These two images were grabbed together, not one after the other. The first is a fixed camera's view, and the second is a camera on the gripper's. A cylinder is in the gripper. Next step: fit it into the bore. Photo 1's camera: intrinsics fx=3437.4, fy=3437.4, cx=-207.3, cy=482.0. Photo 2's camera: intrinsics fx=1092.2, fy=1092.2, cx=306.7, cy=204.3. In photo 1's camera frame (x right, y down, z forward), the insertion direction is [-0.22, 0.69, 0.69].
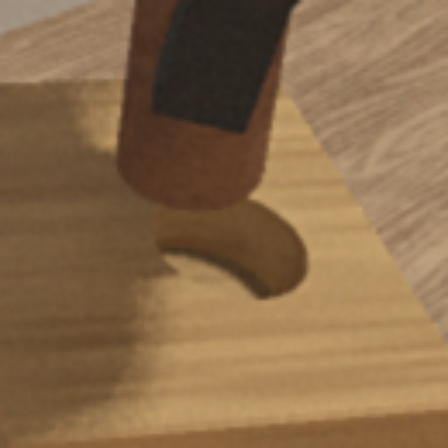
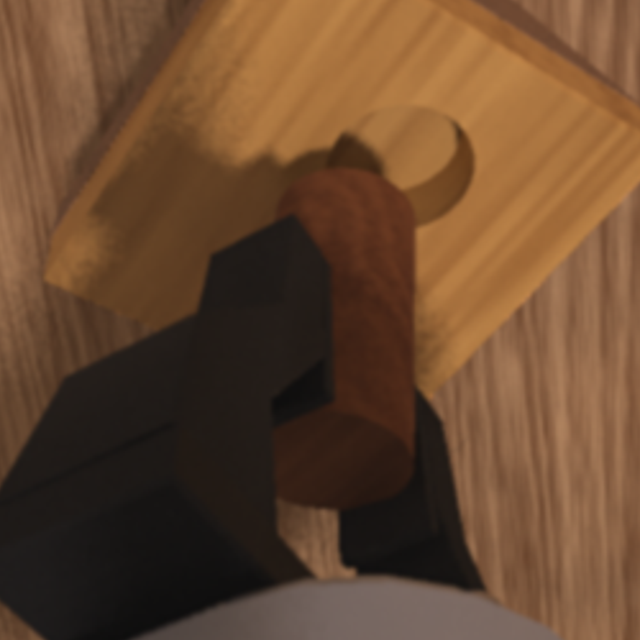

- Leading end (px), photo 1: (189, 161)
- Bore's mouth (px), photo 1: (230, 243)
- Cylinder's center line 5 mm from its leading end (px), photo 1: (193, 136)
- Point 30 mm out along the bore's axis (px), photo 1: (293, 92)
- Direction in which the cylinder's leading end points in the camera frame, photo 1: [-0.03, 0.69, 0.72]
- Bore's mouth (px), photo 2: (400, 170)
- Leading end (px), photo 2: (345, 221)
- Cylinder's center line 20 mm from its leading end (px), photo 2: (337, 314)
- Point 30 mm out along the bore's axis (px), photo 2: (426, 282)
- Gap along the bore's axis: 1.08 cm
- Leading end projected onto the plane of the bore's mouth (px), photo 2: (339, 184)
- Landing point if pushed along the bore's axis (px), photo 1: (168, 214)
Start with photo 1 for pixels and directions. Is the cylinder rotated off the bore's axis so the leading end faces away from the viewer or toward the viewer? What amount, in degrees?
Away, 5°
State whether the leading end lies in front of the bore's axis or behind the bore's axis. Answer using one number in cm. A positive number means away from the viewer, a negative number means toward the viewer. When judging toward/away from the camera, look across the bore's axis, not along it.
0.10
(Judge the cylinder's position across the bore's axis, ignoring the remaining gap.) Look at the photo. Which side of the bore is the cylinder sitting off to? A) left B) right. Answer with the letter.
A
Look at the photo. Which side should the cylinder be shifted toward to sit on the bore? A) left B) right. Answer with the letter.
B
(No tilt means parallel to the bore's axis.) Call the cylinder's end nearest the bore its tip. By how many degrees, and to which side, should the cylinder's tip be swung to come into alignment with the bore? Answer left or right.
10 degrees, left
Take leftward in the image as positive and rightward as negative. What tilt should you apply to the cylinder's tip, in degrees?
10°
